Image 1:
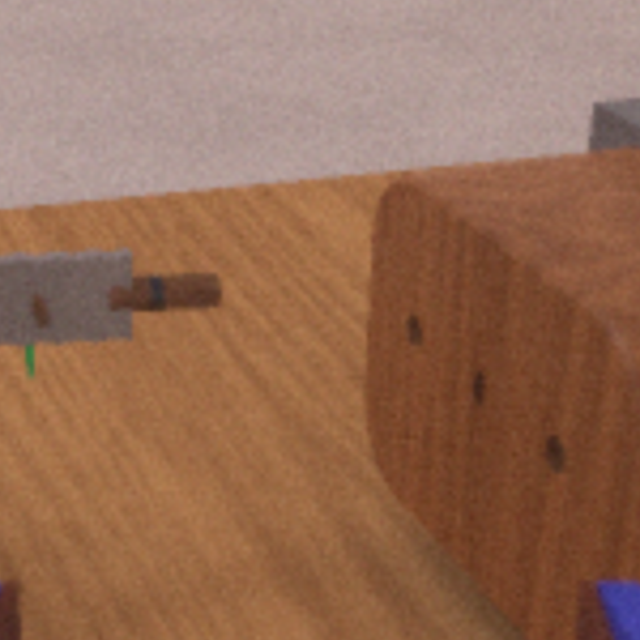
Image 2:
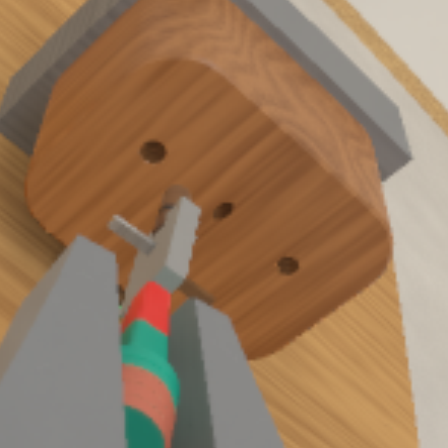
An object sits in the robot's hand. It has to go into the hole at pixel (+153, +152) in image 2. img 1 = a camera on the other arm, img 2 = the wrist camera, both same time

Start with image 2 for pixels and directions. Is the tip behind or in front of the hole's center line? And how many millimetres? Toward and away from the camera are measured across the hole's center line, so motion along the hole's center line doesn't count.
In front, 8 mm
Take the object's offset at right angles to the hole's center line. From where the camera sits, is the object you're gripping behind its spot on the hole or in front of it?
In front
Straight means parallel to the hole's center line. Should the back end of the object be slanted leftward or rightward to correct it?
It should be slanted rightward.
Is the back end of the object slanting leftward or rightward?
It slants leftward.
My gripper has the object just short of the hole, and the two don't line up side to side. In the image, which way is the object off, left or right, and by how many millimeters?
Right, 5 mm
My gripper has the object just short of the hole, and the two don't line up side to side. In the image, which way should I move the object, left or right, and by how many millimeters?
Left, 5 mm
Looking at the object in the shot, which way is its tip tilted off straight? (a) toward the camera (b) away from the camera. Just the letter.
b
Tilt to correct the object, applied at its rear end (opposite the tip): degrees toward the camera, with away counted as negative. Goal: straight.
-7°
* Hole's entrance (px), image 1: (413, 331)
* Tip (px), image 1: (216, 290)
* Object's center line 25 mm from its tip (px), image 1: (12, 299)
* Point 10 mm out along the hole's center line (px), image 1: (344, 343)
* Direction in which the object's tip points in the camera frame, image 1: [0.96, -0.04, 0.28]
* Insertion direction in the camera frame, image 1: [0.92, -0.13, 0.38]
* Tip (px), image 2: (177, 197)
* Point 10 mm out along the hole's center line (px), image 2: (149, 181)
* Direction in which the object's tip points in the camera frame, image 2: [0.09, -0.56, 0.82]
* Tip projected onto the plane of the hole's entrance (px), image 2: (183, 114)
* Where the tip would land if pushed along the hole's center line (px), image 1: (412, 261)
